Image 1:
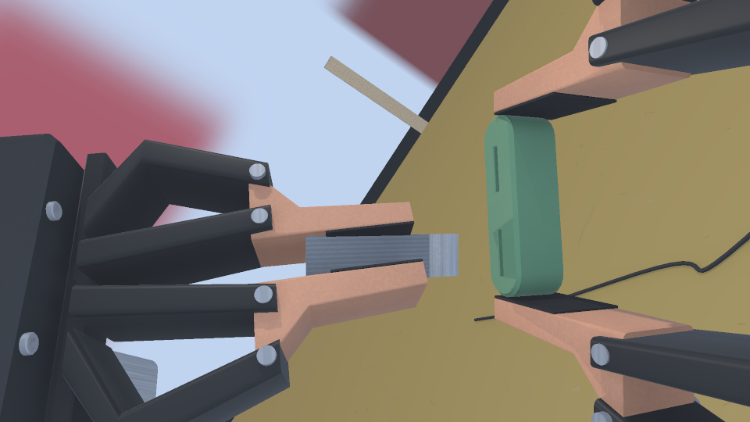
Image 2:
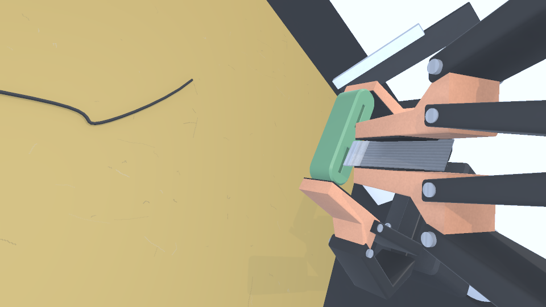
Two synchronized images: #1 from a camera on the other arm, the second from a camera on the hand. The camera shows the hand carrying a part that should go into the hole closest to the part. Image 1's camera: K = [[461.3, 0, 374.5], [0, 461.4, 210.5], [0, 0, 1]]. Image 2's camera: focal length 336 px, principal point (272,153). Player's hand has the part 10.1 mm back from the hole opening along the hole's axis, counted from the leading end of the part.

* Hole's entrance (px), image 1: (500,253)
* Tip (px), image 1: (457,254)
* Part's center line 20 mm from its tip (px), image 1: (398,256)
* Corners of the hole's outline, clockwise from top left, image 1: (497,230), (500,230), (503,276), (499,276)
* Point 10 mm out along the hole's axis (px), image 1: (471,254)
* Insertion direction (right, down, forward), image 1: [0.94, 0.00, 0.33]
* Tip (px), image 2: (348,153)
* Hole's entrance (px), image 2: (344,160)
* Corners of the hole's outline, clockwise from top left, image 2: (347,147), (349,148), (340,173), (338,171)
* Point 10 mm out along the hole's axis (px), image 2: (359,160)
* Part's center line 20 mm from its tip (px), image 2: (383,153)
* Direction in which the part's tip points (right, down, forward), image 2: [-0.56, -0.01, 0.83]
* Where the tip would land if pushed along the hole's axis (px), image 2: (333,153)
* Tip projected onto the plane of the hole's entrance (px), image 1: (485,253)
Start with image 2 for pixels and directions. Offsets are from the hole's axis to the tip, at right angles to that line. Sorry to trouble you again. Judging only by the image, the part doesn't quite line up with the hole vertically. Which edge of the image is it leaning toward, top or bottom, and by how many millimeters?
Top, 3.4 mm
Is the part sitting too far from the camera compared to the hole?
No
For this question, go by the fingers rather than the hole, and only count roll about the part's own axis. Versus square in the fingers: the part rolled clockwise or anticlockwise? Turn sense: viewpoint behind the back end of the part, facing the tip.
Clockwise
